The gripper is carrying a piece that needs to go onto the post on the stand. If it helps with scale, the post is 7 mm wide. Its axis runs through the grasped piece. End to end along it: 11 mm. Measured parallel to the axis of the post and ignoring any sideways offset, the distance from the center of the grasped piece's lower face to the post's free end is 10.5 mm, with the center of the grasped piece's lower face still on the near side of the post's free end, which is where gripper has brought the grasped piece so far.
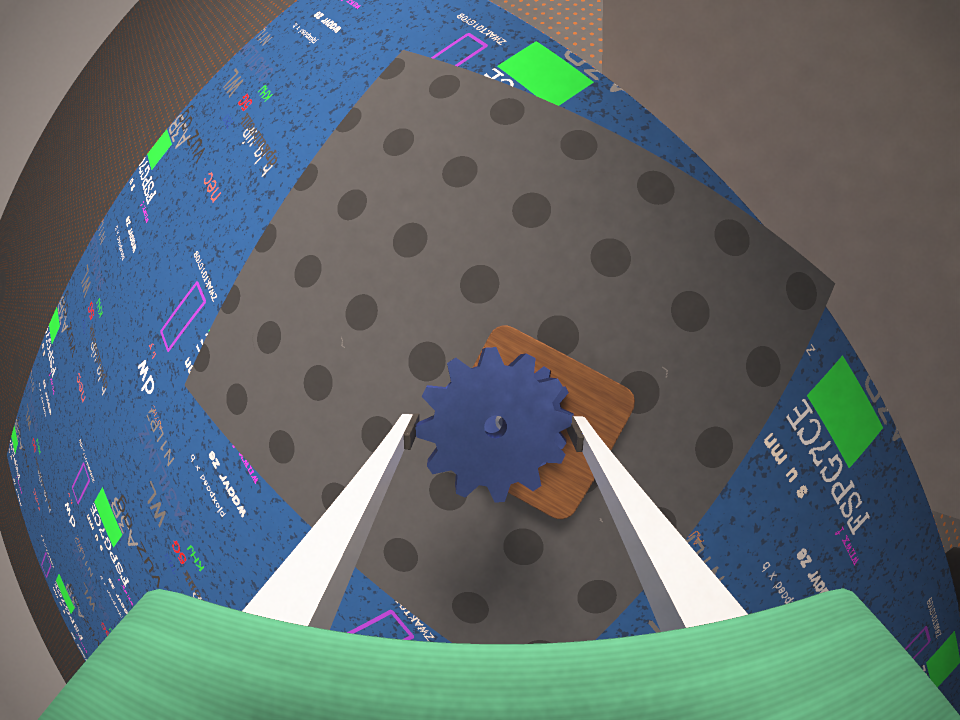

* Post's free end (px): (503, 421)
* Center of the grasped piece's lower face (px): (491, 422)
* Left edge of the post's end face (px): (498, 421)
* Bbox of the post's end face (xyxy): [498, 416, 508, 426]
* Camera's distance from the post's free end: 16.1 cm
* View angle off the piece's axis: 10°
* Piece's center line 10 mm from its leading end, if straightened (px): (486, 424)
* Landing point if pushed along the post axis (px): (497, 420)
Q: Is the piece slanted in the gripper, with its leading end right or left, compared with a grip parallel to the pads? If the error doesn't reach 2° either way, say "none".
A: Left
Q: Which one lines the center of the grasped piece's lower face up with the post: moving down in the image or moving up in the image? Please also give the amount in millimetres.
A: 0.6 mm down
